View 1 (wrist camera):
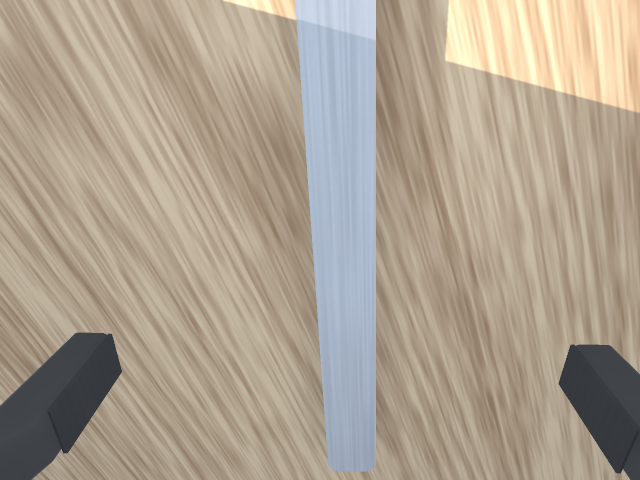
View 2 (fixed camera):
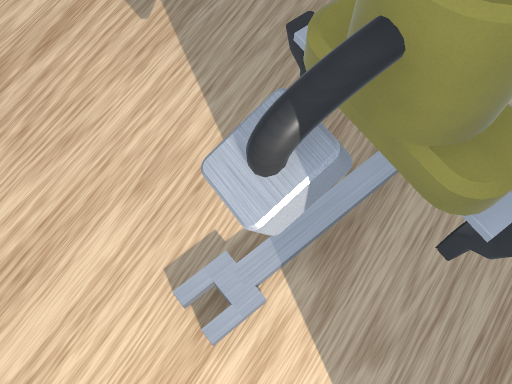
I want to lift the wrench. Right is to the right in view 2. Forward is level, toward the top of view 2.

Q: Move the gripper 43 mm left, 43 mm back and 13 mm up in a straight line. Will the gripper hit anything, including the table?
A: No
